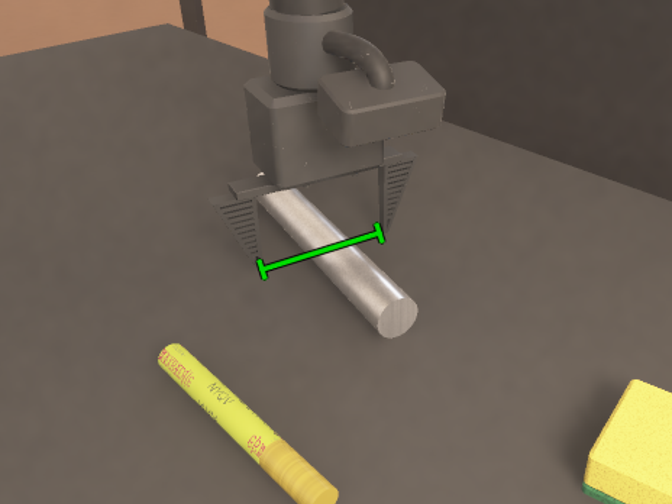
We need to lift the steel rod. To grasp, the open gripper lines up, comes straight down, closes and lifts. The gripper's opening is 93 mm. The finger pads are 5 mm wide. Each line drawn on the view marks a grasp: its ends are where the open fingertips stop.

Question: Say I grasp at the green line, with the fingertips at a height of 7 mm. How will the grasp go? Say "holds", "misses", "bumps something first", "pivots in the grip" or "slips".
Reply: holds
